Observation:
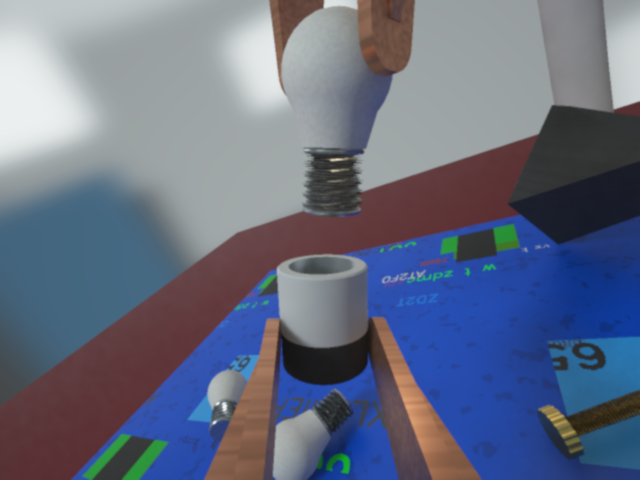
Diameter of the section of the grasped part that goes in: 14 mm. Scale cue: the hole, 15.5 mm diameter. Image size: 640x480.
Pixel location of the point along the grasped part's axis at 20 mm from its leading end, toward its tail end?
[335, 118]
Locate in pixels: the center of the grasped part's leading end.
[331, 211]
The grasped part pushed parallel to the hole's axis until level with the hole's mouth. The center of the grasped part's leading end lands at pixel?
[332, 262]
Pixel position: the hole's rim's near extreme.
[321, 274]
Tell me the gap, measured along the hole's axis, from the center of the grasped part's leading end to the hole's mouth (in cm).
1.21
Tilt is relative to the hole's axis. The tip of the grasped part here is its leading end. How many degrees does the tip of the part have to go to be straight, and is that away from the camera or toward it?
5°, toward the camera
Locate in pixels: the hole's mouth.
[321, 264]
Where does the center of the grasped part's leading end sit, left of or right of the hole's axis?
right
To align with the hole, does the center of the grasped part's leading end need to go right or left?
left
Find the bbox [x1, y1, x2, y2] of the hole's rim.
[288, 256, 355, 274]
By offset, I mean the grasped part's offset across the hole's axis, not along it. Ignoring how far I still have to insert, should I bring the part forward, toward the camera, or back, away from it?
I should bring it forward.
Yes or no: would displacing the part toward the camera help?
Yes
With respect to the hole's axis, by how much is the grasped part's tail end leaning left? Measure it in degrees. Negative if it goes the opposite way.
-4
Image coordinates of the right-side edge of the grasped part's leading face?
[360, 212]
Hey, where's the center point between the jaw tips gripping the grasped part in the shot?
[338, 89]
